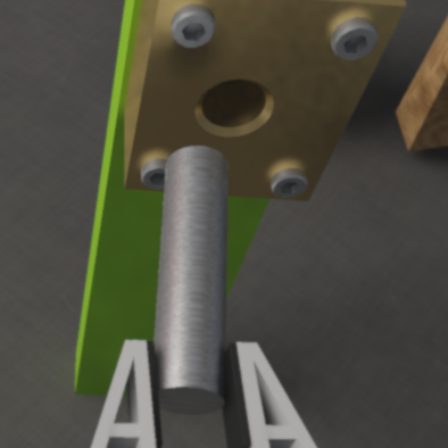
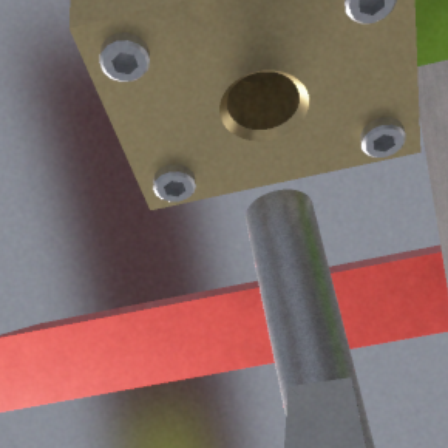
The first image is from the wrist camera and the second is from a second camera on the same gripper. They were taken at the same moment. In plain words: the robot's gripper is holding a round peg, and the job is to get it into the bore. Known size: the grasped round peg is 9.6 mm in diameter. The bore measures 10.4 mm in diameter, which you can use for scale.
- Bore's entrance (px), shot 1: (234, 109)
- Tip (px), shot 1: (197, 166)
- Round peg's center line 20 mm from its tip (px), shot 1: (192, 278)
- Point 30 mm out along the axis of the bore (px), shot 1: (250, 259)
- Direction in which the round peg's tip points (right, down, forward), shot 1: [0.10, -0.88, 0.47]
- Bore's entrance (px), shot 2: (264, 107)
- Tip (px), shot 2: (279, 212)
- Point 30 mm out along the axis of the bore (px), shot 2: (287, 276)
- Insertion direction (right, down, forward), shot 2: [-0.07, -0.85, 0.52]
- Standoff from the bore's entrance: 13.5 mm
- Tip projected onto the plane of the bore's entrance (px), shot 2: (269, 143)
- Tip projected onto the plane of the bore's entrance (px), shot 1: (192, 104)
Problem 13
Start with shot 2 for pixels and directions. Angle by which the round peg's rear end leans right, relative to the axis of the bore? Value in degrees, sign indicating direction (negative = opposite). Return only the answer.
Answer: 4
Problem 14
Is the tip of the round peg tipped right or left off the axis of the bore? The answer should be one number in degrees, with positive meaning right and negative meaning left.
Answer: -4
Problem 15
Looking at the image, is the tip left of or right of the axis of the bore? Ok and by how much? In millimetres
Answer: 0.1 mm right
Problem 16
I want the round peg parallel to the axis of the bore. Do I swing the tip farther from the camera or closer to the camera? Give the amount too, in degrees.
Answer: 4° farther
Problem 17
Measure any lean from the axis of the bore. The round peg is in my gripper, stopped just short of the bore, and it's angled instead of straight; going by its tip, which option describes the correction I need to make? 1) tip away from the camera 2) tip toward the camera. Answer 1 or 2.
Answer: 1
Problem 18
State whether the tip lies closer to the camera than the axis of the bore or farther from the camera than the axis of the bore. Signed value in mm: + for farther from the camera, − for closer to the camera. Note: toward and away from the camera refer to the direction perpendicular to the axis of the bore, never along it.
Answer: 6.9
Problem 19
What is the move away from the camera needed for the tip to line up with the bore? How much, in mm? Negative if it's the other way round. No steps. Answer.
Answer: -6.9
